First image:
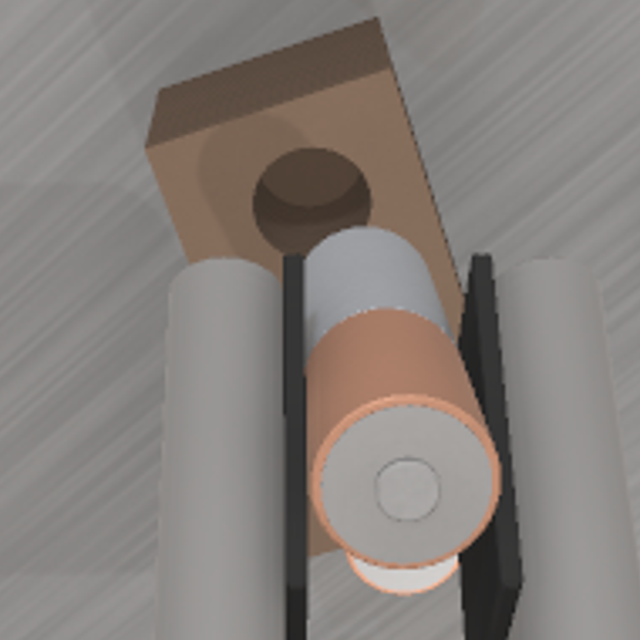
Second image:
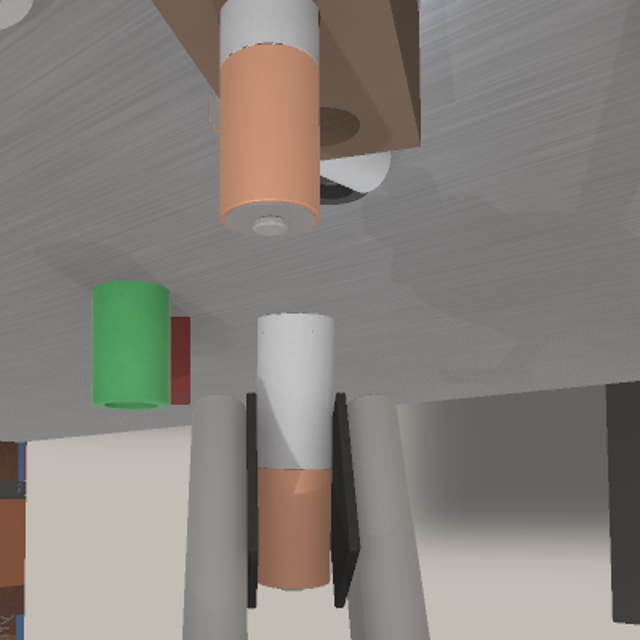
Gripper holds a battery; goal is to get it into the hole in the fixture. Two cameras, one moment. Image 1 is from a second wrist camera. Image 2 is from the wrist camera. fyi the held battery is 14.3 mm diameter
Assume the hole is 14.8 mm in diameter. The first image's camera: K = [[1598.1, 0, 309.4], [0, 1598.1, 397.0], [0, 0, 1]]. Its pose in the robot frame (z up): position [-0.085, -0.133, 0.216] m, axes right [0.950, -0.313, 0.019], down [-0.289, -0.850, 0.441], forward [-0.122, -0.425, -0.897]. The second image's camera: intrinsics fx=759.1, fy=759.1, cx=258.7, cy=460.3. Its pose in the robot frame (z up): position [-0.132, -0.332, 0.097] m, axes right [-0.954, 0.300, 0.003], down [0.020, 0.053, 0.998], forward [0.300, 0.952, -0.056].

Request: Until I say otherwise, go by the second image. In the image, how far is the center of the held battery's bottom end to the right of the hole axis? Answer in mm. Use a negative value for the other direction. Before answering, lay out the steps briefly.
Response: Tip at (295, 317), hole at (320, 128)
Gap along the axis ≈ 35.1 mm
Pushed straight in, it lands at (294, 134)
Its miss has a component of 25.5 px to the left
Scale that way ≈ 5.33 px/mm
Offset = 25.5 / 5.33 = 4.8 mm
So: -4.8
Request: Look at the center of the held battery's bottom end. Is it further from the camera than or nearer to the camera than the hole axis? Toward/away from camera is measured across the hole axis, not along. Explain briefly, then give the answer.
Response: The second image: tip at (295, 317), hole at (320, 128)
The first image: tip at (363, 292), hole at (312, 204)
Let g be the gap along the axis, d the offset away from the second image's camera, and s the offset to the right in the second image
s ≈ -4.8 mm
In the second image it looks 32.3 mm out along the axis: 0.89 g + 0.45 d + 0.01 s = 32.3
In the first image it looks 9.4 mm out along the axis: 0.33 g - 0.94 d + 0.02 s = 9.4
Solving: g = 35.2 mm, d = 2.3 mm
So: Further
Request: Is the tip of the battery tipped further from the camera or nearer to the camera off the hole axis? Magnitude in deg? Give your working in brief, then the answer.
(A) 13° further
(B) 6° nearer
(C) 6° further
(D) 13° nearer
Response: If it were straight, the battery would be seen about 76° from end-on
It's seen about 82° from end-on
Its rear end leans 82 - 76 = 6° further from the camera, so its tip points nearer to the camera
So: B
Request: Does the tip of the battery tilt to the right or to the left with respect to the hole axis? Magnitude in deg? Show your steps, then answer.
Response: Tip at (295, 317)
50 mm back along its center line: (292, 582)
If it were straight, that would be at (297, 586)
The difference has a component of 5.9 px to the left
At about 5.36 px/mm, that's 5.9 / 5.36 = 1.1 mm
Its rear end leans asin(1.1 / 50) = 1° that way, so its tip points to the right
So: Right, 1°
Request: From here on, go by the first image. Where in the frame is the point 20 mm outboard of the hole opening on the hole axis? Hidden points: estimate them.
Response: (315, 263)
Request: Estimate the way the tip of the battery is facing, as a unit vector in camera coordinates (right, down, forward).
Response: [-0.03, -0.35, 0.94]
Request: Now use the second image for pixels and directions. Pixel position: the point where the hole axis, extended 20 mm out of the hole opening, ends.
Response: (321, 233)
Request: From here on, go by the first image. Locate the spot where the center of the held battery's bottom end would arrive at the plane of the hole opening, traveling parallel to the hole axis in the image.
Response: (349, 184)
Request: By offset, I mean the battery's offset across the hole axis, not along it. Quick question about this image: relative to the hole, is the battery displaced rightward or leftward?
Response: It's displaced rightward.
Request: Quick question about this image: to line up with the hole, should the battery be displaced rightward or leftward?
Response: It should be displaced leftward.
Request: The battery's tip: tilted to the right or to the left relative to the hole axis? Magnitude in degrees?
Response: Left, 1°
